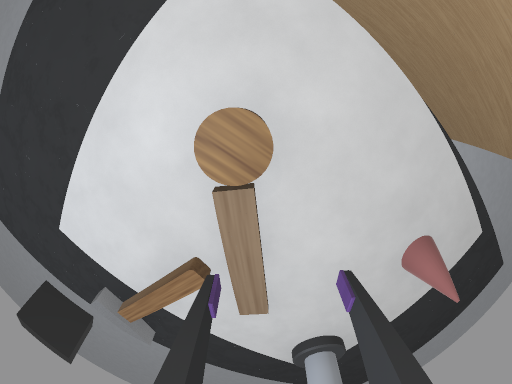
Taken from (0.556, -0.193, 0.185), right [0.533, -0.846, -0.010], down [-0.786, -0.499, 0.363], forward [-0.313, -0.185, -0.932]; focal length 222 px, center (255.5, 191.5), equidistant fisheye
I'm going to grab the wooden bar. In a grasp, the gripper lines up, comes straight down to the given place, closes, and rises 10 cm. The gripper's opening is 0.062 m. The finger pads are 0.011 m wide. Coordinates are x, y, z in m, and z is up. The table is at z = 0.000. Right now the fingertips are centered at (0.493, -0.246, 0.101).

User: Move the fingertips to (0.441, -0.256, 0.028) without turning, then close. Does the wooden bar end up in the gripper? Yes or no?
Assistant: No
